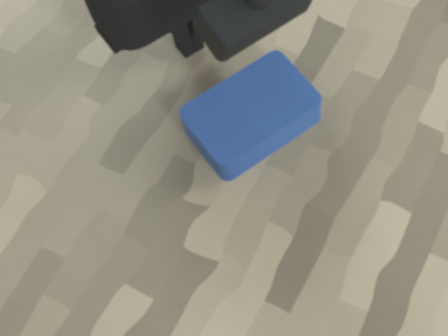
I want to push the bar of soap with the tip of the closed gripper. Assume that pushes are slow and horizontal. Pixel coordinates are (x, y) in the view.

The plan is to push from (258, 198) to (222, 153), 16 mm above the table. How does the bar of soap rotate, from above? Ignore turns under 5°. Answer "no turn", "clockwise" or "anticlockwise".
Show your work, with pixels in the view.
In the view, it goes mostly up.
The center of mass is at (252, 114). Projected to the push's height, it's at (251, 110).
The push's line passes left of the center of mass.
Pushing up, left of the center of mass, turns it clockwise.
Answer: clockwise
